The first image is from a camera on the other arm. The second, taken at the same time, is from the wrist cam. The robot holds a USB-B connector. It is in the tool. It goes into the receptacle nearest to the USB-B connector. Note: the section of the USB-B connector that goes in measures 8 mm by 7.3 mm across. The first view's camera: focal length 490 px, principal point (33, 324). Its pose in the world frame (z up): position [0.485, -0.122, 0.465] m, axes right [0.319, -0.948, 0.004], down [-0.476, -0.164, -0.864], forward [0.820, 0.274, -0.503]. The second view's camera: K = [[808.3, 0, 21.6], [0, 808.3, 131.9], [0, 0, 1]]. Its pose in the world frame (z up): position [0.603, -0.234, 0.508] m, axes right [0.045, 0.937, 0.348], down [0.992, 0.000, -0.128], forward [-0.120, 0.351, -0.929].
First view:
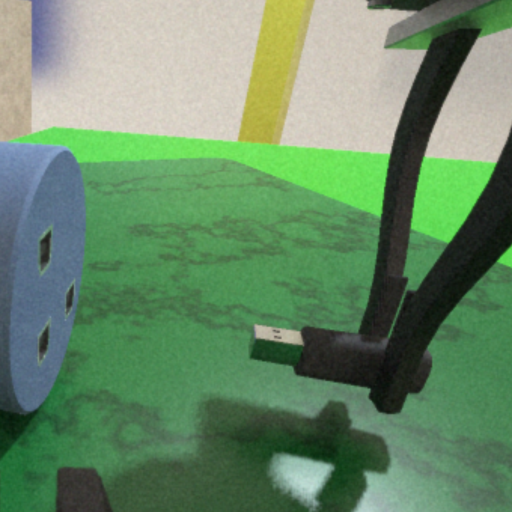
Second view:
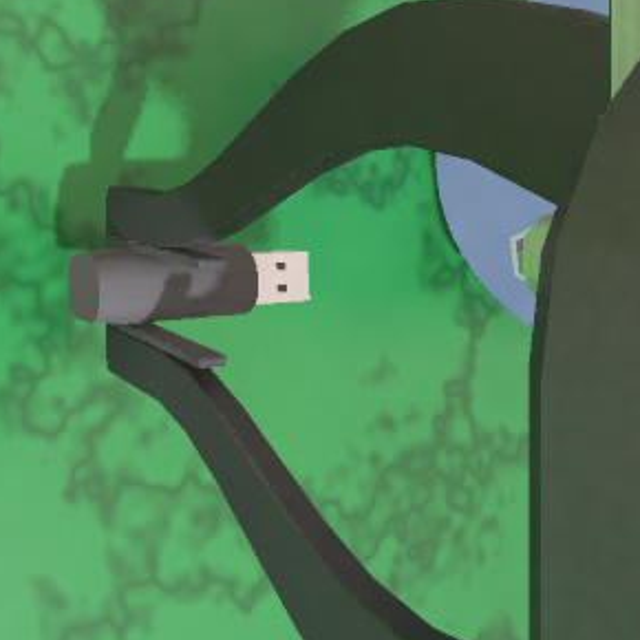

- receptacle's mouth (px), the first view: (69, 299)
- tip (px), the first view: (251, 342)
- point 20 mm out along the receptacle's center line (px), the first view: (136, 310)
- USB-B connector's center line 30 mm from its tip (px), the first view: (375, 362)
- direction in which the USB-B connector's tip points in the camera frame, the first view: [-0.94, -0.17, 0.28]
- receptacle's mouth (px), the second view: (536, 257)
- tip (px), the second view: (295, 273)
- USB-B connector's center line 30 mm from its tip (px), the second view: (139, 283)
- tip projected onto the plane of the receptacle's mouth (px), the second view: (515, 257)
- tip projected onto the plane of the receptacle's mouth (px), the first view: (69, 312)
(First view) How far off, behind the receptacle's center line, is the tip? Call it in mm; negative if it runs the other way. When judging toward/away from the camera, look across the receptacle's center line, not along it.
2.2
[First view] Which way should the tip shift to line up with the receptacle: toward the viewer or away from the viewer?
toward
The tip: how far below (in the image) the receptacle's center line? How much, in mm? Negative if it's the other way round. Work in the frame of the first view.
3.8
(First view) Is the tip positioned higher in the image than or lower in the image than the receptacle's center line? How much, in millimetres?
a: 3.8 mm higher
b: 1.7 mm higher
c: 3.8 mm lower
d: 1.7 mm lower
c
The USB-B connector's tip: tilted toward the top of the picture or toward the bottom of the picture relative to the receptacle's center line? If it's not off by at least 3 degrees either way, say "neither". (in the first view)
neither
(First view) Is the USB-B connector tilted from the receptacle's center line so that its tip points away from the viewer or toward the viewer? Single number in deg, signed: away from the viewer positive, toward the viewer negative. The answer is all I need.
1
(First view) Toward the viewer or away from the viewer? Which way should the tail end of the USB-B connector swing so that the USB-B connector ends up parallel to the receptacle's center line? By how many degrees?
away, 1 degree
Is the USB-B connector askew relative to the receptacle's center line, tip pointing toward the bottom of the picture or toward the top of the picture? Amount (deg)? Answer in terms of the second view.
down, 1 degree
